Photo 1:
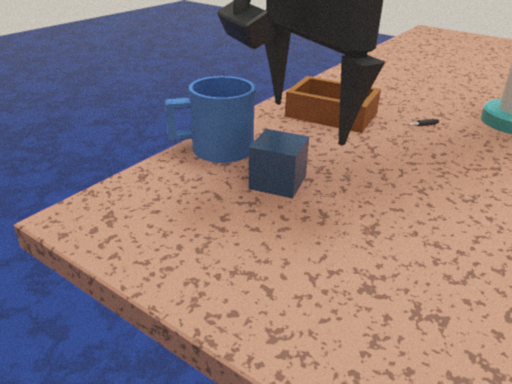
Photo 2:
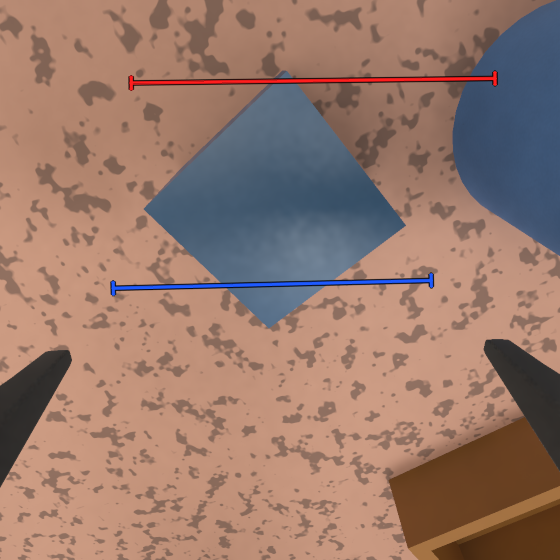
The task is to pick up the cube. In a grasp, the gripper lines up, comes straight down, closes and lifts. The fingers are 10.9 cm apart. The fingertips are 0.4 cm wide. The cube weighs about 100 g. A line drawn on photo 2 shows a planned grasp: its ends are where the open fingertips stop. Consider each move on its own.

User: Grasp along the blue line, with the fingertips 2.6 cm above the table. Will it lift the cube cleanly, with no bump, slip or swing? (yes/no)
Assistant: no

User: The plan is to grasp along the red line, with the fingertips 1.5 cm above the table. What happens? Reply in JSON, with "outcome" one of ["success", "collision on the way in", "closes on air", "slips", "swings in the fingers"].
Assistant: {"outcome": "collision on the way in"}
